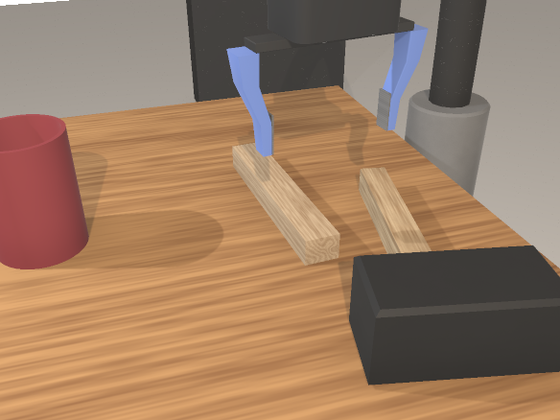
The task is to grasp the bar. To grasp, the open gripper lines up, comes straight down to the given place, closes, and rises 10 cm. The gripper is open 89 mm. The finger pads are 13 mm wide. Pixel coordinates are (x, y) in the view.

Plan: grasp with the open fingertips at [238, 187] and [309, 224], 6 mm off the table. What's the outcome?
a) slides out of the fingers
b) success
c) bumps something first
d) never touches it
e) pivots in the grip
c
